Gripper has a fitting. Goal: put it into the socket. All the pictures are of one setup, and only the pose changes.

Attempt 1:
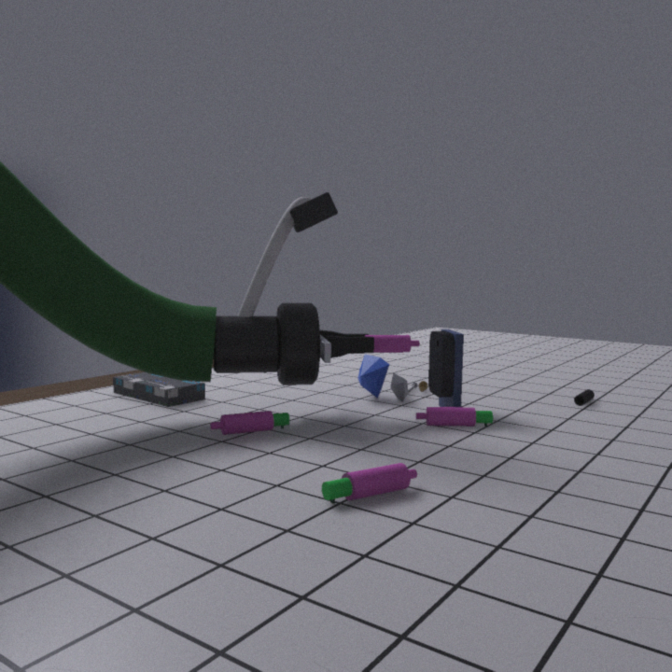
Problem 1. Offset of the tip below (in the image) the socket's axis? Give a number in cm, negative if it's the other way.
0.00
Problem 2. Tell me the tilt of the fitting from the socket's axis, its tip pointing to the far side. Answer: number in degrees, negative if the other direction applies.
0
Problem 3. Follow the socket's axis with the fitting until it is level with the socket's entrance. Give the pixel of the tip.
[437, 343]

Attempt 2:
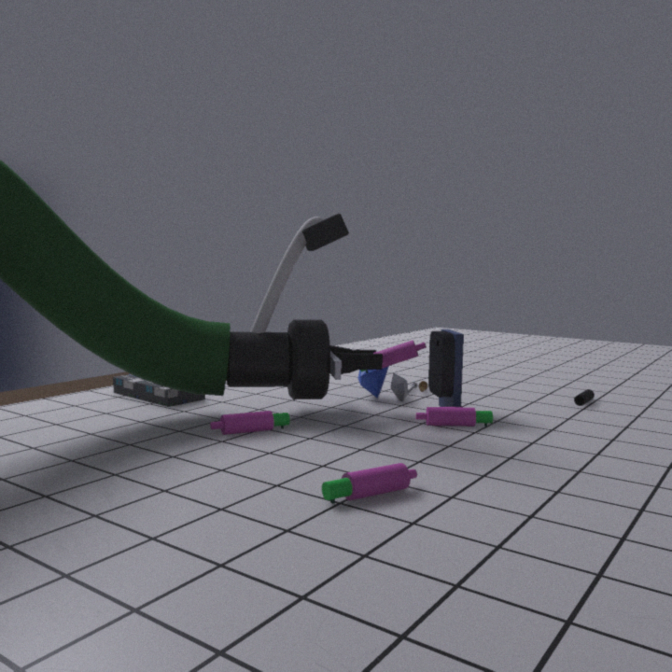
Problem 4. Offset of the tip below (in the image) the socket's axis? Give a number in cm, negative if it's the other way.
+0.14
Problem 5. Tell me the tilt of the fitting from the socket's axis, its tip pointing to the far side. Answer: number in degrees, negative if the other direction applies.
-21
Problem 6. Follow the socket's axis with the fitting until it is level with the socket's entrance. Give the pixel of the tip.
[437, 344]

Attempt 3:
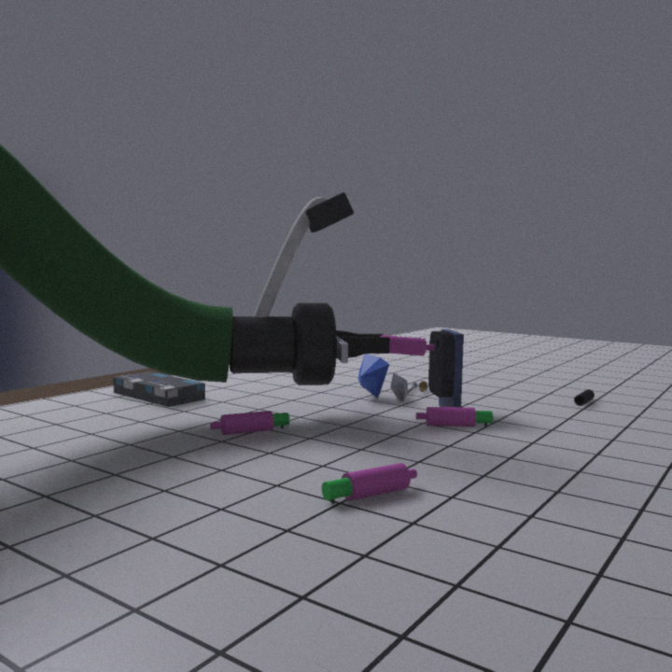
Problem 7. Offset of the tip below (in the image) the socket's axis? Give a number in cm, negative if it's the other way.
+0.46
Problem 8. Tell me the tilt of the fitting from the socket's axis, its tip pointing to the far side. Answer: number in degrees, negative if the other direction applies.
0
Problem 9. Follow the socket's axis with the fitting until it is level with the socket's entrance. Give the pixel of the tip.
[438, 347]

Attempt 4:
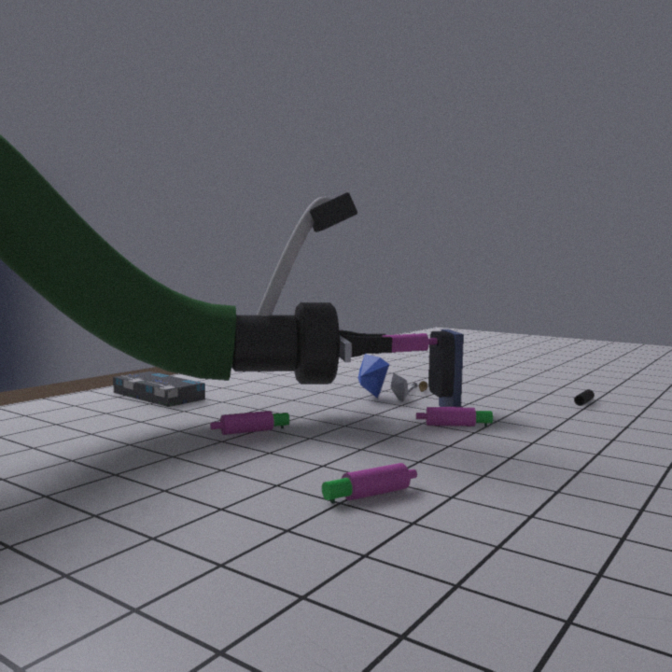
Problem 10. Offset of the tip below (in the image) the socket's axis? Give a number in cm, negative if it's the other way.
-0.21
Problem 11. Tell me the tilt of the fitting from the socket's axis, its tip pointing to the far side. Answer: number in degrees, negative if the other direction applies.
-2
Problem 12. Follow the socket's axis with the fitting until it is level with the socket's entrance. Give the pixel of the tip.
[438, 341]
